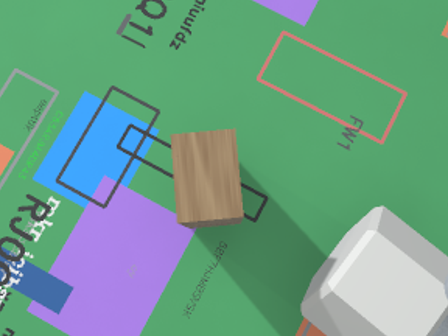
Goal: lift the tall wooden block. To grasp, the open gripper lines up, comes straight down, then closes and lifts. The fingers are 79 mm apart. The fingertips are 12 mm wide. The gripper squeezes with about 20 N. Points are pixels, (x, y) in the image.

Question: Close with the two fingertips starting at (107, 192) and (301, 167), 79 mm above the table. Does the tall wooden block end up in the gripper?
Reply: Yes
